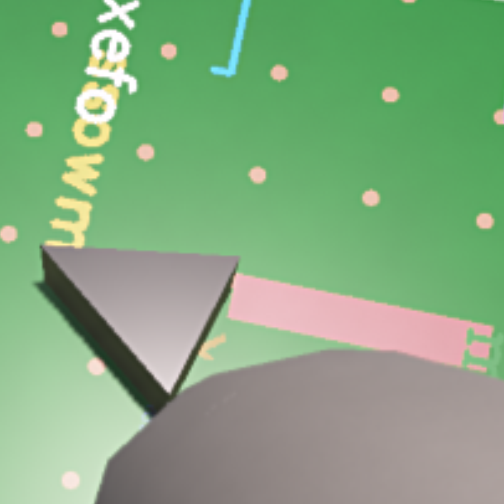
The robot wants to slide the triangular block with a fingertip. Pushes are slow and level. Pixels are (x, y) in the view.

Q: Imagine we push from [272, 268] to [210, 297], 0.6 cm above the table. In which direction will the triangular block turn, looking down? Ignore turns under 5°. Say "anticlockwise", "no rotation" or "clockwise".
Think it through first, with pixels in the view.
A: In the view, it goes mostly left.
The center of mass is at [147, 314]. Projected to the push's height, it's at [146, 326].
The push's line passes through the center of mass.
Pushing left, through the center of mass, slides it with almost no turn.
Answer: no rotation
